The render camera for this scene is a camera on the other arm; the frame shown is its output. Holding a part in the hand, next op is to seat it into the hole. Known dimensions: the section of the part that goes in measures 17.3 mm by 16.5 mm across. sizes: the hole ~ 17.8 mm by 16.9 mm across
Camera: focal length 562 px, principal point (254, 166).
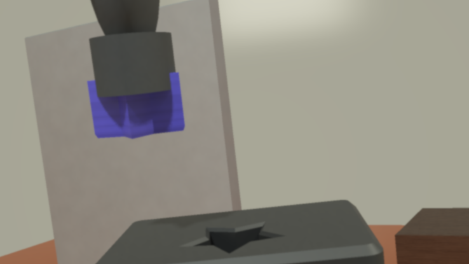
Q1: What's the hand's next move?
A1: Shift the part 14.4 mm right and 6.5 mm closer to the camera. Then slide it straight in.
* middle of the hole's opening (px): (233, 236)
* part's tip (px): (143, 132)
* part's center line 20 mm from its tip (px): (129, 27)
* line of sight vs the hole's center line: 74°
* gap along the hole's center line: 21.3 mm
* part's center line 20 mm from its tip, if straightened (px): (128, 27)
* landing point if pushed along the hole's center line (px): (158, 238)
